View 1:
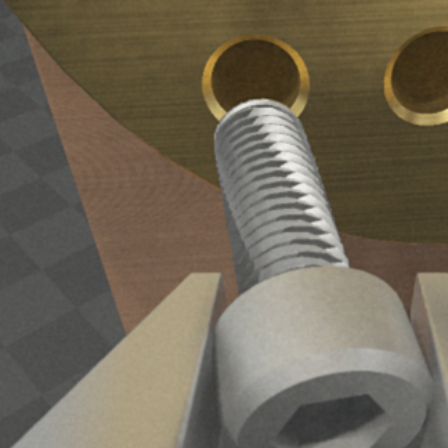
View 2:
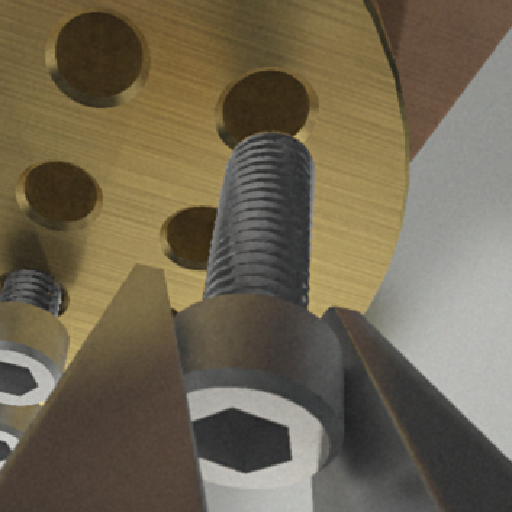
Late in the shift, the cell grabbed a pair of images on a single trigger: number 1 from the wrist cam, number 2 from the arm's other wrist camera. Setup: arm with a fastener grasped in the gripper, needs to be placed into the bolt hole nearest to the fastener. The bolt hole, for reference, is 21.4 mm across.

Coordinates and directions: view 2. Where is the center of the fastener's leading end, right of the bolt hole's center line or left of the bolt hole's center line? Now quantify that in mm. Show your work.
Tip at x=269, y=167, bolt hole at x=265, y=115
Gap along the axis ≈ 22.0 mm
Pushed straight in, it lands at x=266, y=115
Its miss has a component of 0.9 px right
Scale that way ≈ 4.16 px/mm
Offset = 0.9 / 4.16 = 0.2 mm
Final answer: right, 0.2 mm
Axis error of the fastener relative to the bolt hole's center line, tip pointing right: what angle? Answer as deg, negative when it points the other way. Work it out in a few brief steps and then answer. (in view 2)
Tip at x=269, y=167
50 mm back along its center line: x=252, y=324
If it were straight, that would be at x=279, y=331
The difference has a component of 26.8 px left
At about 5.68 px/mm, that's 26.8 / 5.68 = 4.7 mm
Its rear end leans asin(4.7 / 50) = 5° that way, so its tip points right
Final answer: 5
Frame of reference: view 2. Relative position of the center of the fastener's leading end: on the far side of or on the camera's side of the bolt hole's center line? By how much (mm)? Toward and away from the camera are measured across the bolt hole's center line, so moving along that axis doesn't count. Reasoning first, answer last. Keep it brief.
View 2: tip at x=269, y=167, bolt hole at x=265, y=115
View 1: tip at x=258, y=139, bolt hole at x=256, y=87
Let g be the gap along the axis, d the offset away from view 2's camera, and s the offset to the right in view 2
s ≈ 0.2 mm
In view 2 it looks 11.5 mm out along the axis: 0.52 g + 0.85 d = 11.5
In view 1 it looks 10.5 mm out along the axis: 0.48 g - 0.77 d + 0.42 s = 10.5
Solving: g = 21.9 mm, d = 0.1 mm
Final answer: far side, 0.1 mm
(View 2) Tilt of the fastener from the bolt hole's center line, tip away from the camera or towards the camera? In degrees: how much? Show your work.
If it were straight, the fastener would be seen about 35° from end-on
It's seen about 33° from end-on
Its rear end leans 35 - 33 = 2° towards the camera, so its tip points away from the camera
Final answer: away, 2°
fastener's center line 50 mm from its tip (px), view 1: x=300, y=302
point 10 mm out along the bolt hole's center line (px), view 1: x=257, y=109
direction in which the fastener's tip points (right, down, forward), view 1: [-0.20, -0.73, 0.66]
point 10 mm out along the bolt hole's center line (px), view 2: x=267, y=137
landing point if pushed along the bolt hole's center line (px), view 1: x=255, y=87
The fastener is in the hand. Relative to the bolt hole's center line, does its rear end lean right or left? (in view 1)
right
